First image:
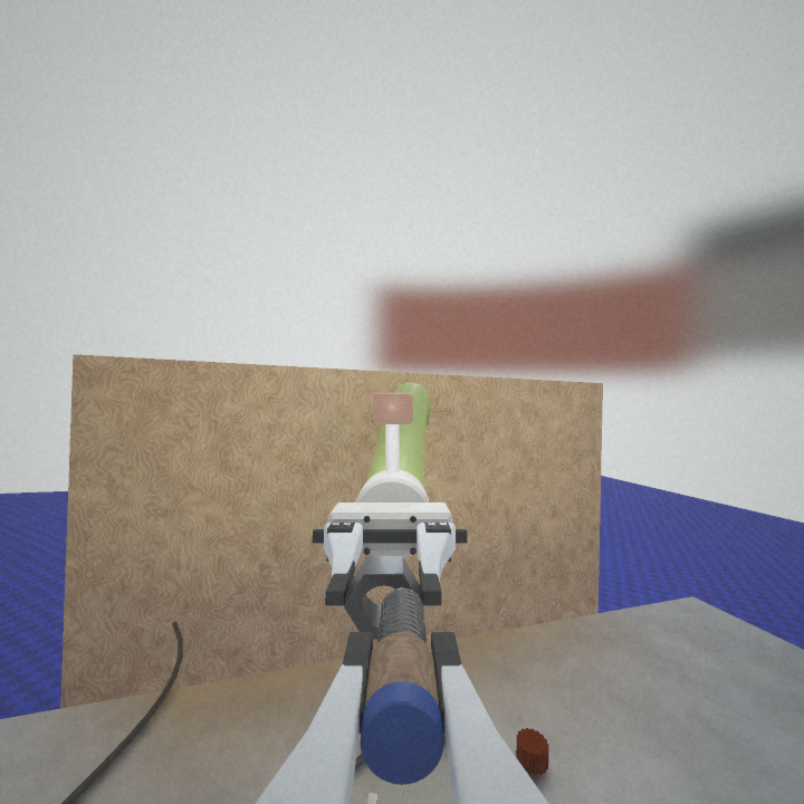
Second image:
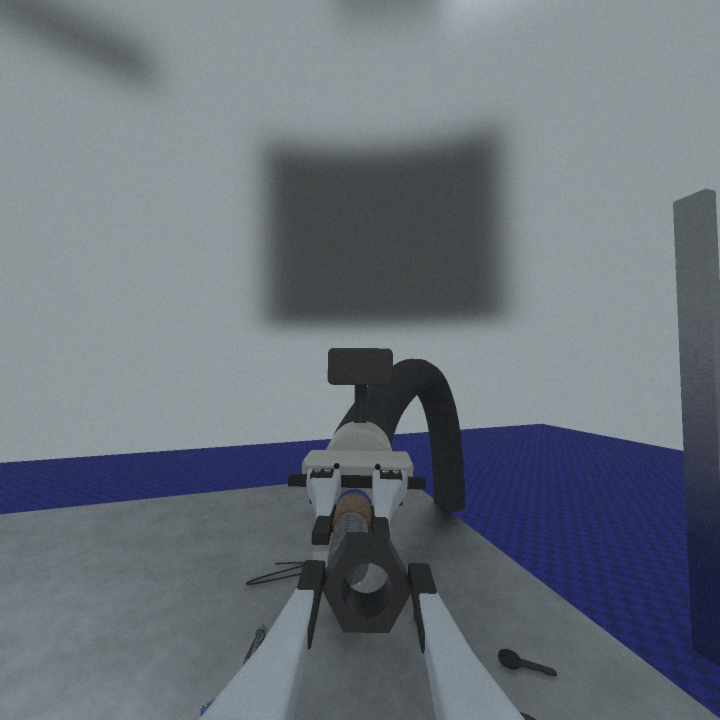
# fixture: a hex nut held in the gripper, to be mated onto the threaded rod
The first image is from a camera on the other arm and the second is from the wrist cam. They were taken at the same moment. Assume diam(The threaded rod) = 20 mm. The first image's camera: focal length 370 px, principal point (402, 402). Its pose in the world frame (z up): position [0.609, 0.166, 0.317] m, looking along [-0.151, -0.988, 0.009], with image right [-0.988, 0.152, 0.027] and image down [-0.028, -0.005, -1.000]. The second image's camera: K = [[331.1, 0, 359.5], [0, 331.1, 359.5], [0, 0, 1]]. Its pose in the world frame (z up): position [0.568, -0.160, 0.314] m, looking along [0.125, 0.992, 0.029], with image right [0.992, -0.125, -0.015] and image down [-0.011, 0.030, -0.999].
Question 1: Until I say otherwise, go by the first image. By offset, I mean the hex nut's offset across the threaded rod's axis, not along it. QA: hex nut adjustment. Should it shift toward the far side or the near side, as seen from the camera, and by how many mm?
Near side, 0.8 mm

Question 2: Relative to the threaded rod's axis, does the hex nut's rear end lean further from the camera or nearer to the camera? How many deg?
nearer, 4°
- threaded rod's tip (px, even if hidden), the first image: (402, 608)
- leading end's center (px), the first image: (383, 607)
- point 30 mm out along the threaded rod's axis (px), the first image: (402, 577)
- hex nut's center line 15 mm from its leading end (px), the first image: (384, 588)
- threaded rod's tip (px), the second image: (347, 565)
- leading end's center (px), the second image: (366, 568)
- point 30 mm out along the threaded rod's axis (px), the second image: (342, 612)
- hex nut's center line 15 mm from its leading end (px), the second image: (366, 587)
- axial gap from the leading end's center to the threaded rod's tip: 1.6 mm
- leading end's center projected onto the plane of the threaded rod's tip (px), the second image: (366, 566)
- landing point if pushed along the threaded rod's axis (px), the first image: (383, 609)
